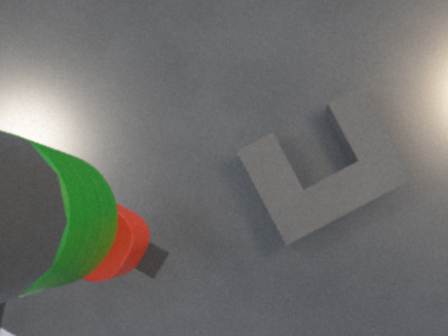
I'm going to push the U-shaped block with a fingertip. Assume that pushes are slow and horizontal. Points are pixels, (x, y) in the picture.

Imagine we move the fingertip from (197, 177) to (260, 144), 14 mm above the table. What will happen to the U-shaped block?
It slides, and turns clockwise by about 10° (seen from above).
